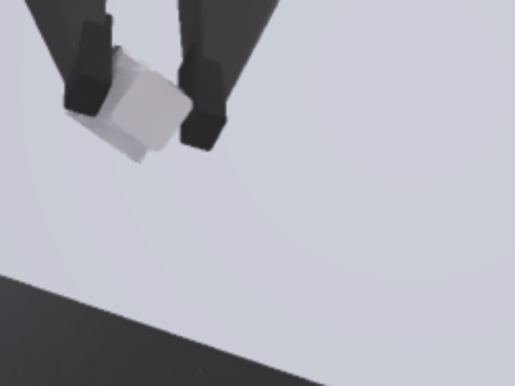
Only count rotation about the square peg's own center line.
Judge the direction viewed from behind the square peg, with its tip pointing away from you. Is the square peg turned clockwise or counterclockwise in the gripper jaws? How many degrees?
Counterclockwise, 18 degrees
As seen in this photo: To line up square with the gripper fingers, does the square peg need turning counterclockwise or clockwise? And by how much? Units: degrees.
Counterclockwise, 18 degrees
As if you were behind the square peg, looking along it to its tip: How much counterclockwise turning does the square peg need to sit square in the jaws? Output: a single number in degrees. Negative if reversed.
-18
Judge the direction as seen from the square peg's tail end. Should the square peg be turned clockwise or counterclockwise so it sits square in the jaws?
Clockwise
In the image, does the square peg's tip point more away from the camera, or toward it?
Toward
